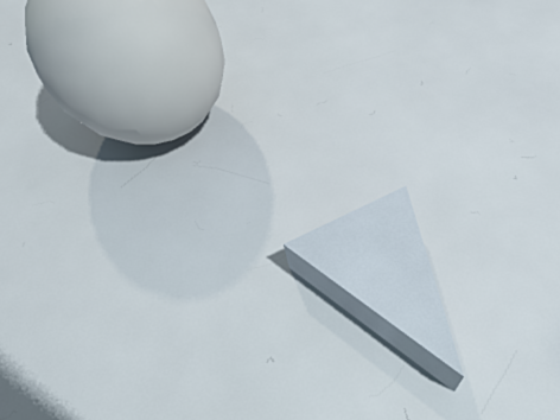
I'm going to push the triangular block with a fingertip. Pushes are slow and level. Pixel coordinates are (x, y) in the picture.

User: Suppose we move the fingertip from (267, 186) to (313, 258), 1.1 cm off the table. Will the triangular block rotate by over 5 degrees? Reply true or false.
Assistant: true

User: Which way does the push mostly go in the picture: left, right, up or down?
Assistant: down
